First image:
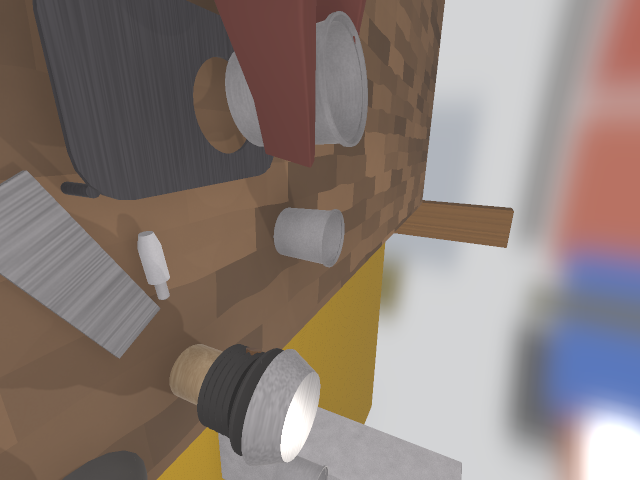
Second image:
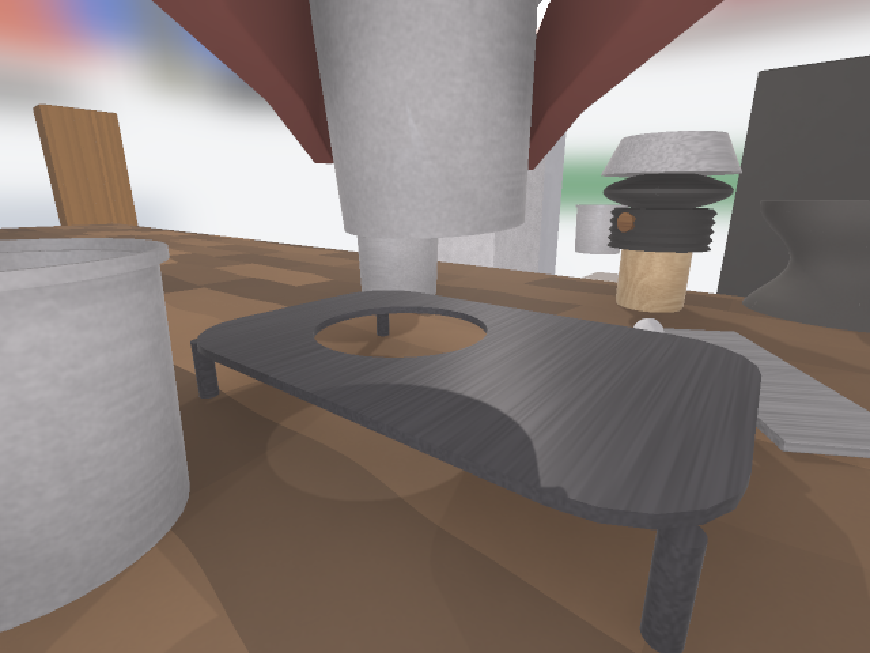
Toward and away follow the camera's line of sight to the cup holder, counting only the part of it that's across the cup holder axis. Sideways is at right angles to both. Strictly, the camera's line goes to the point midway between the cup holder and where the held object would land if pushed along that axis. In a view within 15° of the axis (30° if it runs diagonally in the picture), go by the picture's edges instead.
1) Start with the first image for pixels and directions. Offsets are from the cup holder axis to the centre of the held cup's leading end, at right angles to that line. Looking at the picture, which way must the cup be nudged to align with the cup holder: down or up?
Down

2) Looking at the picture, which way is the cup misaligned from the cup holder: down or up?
Up

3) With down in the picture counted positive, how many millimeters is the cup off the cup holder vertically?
-3.3 mm

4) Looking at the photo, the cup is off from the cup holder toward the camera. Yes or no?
Yes

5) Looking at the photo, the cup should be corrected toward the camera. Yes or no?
No

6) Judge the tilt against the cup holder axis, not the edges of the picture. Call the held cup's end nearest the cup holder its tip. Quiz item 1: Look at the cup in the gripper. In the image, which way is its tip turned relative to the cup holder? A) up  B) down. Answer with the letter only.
B

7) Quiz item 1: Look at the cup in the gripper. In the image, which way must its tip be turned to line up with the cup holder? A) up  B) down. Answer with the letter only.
A

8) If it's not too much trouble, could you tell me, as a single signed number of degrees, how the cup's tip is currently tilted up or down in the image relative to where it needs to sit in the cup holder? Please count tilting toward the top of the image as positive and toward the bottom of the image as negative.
-5.2°
